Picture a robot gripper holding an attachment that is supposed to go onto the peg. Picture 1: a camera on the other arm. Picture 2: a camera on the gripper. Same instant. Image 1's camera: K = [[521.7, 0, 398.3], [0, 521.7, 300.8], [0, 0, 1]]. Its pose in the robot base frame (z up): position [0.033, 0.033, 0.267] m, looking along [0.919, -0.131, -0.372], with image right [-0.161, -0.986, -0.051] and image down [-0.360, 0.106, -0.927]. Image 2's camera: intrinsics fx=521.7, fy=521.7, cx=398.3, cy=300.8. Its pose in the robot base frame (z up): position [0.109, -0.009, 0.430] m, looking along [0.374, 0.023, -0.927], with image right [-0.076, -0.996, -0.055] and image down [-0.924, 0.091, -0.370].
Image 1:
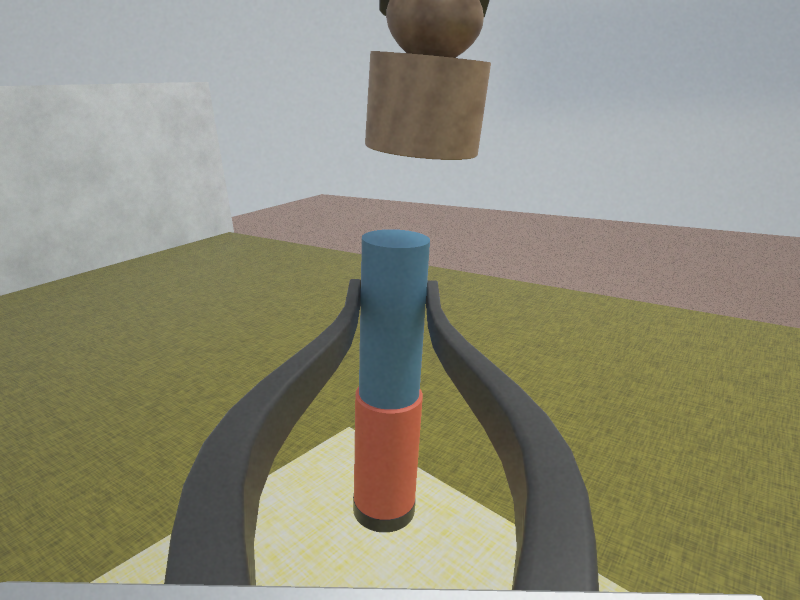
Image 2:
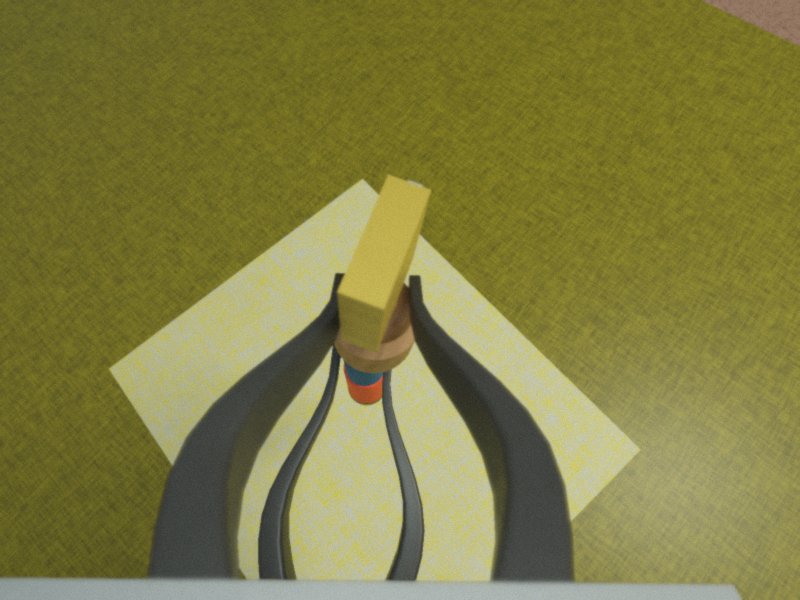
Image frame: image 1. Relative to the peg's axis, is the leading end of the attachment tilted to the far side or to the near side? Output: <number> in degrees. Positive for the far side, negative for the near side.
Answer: 2
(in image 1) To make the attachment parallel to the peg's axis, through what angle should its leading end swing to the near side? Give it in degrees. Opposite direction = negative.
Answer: 2
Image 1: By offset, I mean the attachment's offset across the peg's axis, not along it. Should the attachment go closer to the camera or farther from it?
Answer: Farther
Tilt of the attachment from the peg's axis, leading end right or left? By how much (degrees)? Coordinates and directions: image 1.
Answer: 2° left
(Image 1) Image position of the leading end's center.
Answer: (421, 149)
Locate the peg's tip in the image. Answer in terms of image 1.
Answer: (395, 238)
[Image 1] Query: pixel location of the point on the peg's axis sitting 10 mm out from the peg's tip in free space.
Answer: (397, 203)
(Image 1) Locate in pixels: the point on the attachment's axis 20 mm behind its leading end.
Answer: (429, 65)
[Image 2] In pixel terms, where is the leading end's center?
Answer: (374, 333)
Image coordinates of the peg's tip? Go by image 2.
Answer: (362, 337)
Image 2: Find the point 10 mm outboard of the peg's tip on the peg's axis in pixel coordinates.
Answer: (361, 329)
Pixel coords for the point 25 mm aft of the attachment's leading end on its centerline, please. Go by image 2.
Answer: (376, 312)
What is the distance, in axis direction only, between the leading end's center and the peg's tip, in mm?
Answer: 25.4
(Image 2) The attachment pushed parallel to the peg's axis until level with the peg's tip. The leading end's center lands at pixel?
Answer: (374, 351)
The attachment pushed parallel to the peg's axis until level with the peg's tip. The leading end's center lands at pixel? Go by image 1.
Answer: (415, 244)
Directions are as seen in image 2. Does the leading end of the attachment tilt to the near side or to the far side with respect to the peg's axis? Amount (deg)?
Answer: 2° to the far side
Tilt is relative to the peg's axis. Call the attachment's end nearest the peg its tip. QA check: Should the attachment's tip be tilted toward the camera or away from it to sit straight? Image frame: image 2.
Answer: The tip should be tilted 2° toward the camera.
